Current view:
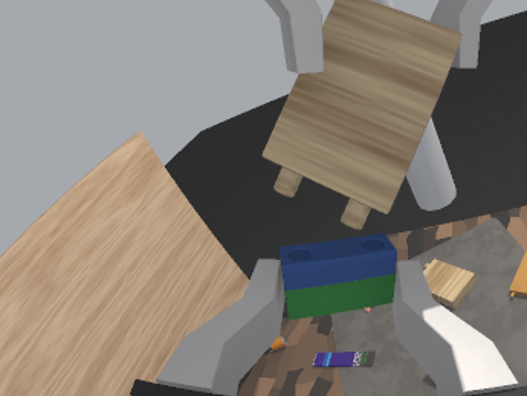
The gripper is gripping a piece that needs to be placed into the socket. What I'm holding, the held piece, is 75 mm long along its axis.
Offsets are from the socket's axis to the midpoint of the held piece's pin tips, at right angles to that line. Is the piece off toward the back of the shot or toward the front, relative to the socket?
Toward the back
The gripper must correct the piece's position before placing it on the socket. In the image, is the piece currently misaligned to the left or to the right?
To the left
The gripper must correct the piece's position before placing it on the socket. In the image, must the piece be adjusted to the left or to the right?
To the right
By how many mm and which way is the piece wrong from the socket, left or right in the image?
6.6 mm left
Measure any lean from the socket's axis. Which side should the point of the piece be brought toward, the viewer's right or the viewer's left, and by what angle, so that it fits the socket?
The viewer's right, 27°
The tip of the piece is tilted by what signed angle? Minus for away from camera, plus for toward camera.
+16°
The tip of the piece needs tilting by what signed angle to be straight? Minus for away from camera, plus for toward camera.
-16°
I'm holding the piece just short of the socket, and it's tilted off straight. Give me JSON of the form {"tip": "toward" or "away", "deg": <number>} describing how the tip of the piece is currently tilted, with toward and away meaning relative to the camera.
{"tip": "toward", "deg": 16}
